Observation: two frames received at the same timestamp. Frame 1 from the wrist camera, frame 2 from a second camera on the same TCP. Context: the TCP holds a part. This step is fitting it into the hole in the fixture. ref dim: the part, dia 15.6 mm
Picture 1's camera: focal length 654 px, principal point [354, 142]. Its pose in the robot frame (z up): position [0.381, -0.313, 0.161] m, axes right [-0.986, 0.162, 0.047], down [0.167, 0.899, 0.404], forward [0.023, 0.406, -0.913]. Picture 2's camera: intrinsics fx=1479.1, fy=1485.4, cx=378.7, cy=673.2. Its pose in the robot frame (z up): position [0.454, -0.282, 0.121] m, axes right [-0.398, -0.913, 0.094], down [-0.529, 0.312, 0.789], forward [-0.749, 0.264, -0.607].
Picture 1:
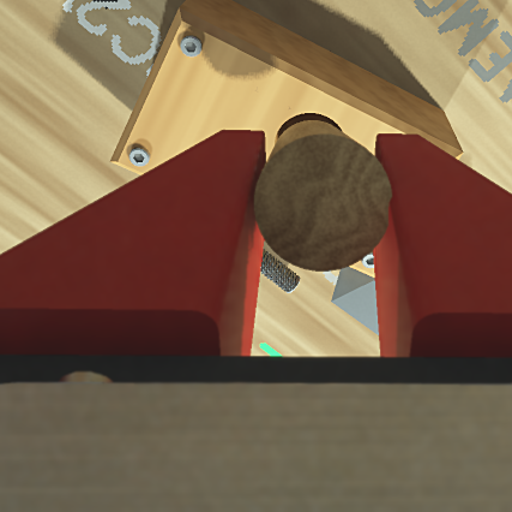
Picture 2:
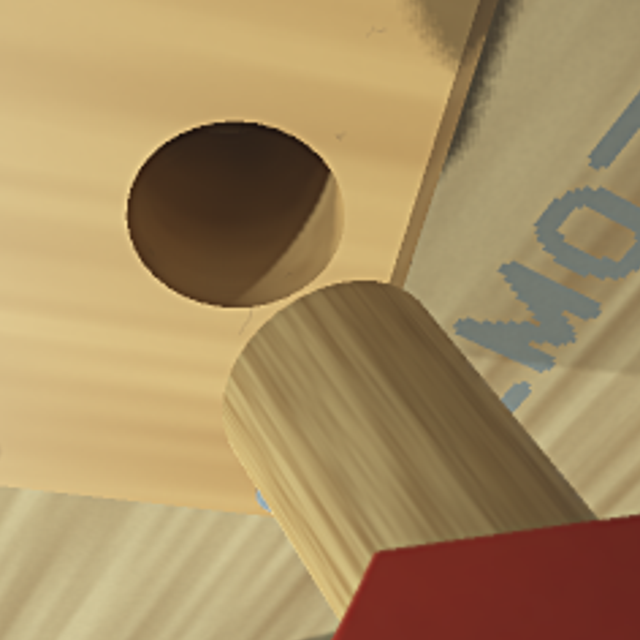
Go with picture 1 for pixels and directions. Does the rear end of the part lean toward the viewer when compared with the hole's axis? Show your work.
If it were straight, the part would be seen about 25° from end-on
It's seen about 5° from end-on
Its rear end leans 25 - 5 = 20° toward the viewer, so its tip points away from the viewer
So: Yes
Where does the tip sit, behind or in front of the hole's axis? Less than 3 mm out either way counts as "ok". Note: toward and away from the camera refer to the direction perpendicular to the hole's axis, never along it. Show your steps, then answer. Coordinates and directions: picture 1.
Picture 1: tip at [312, 160], hole at [310, 146]
Picture 2: tip at [333, 385], hole at [236, 220]
Let g be the gap along the axis, d the offset away from picture 1's camera, and s the offset to the right in picture 1
s ≈ 0.5 mm
In picture 1 it looks 2.7 mm out along the axis: 0.41 g + 0.91 d = 2.7
In picture 2 it looks 10.6 mm out along the axis: 0.58 g + 0.18 d + 0.8 s = 10.6
Solving: g = 19.4 mm, d = -5.8 mm
So: In front
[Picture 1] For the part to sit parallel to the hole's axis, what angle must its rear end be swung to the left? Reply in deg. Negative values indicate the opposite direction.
1
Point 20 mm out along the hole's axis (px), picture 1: [308, 188]
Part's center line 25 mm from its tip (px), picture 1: [316, 175]
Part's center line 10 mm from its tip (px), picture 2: [400, 479]
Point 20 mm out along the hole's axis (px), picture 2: [247, 405]
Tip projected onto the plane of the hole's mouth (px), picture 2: [313, 209]
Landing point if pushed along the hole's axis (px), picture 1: [313, 122]
